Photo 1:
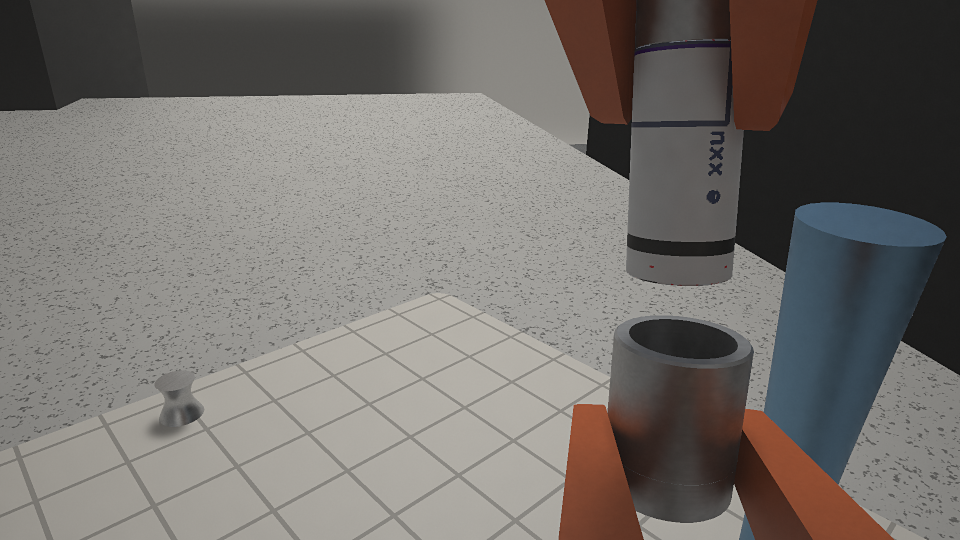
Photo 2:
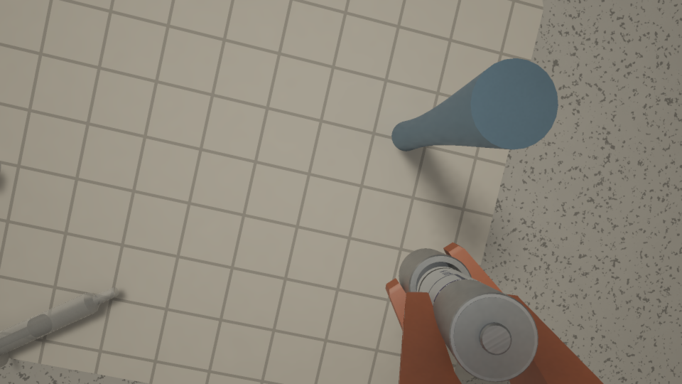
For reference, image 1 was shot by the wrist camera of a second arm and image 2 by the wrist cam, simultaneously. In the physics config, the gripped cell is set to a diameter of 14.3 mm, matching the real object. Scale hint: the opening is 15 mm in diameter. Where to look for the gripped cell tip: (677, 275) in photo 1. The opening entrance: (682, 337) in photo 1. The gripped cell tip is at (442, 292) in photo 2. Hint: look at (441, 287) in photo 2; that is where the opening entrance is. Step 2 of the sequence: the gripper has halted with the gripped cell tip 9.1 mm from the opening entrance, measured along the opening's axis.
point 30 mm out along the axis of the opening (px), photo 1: (707, 123)
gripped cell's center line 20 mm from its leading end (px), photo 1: (686, 130)
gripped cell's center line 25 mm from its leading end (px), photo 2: (461, 309)
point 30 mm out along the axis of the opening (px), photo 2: (470, 309)
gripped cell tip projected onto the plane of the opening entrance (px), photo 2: (435, 287)
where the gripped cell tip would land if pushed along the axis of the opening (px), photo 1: (670, 334)
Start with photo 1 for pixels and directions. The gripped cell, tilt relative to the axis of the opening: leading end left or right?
right
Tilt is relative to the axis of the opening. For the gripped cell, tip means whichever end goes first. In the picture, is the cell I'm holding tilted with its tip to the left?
No
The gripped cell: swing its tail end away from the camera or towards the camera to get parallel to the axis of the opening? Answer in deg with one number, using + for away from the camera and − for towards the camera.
-3
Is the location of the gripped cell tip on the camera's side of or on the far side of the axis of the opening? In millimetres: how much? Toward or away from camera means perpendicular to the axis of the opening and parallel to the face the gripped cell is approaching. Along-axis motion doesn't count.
0.4 mm to the far side
